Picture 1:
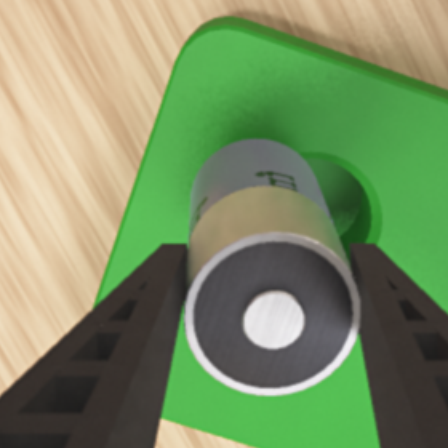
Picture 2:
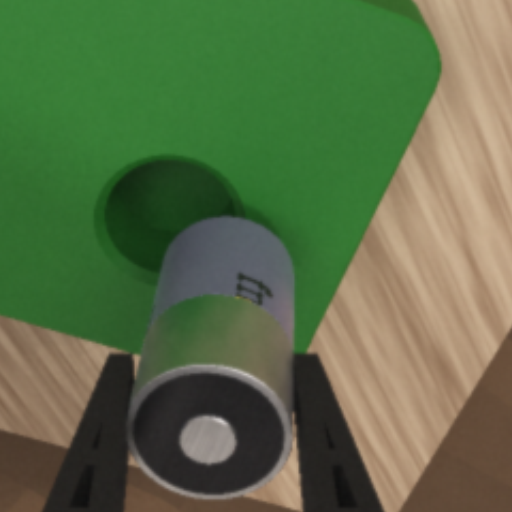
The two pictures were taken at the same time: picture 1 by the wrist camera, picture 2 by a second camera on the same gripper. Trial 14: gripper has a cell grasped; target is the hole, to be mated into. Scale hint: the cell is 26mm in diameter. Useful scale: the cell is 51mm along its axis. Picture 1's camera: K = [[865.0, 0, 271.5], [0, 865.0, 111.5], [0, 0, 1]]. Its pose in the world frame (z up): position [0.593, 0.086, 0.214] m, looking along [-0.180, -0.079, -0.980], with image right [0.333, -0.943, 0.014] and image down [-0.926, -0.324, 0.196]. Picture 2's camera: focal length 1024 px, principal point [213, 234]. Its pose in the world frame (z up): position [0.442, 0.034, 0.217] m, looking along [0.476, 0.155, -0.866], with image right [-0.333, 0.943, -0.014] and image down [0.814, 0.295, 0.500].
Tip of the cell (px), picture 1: [255, 200]
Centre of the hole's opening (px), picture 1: [310, 221]
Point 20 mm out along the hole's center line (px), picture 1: [316, 255]
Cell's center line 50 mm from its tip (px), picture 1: [273, 317]
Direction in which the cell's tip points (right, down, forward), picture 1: [-0.07, -0.24, 0.97]
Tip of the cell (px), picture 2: [227, 275]
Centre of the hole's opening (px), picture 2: [169, 223]
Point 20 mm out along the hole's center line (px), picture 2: [164, 277]
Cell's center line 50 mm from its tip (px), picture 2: [208, 436]
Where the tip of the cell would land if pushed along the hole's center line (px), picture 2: [227, 254]
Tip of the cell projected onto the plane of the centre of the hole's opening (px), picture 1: [255, 189]
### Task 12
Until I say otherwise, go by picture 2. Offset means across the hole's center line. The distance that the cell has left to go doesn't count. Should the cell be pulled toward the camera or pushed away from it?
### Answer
pulled
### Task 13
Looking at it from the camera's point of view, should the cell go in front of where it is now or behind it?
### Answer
front
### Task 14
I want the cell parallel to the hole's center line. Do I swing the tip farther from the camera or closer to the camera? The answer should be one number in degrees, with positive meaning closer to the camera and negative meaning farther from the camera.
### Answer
+2
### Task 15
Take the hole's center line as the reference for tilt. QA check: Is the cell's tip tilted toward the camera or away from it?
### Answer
The tip is tilted 2° away from the camera.
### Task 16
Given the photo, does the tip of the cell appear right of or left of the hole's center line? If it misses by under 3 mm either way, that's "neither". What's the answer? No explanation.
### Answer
Right
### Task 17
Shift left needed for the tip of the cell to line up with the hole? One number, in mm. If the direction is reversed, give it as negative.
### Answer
+12.0
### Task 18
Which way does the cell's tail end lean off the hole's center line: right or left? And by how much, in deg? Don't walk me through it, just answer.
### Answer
Left, 3 degrees
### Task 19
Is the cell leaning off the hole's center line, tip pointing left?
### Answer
No
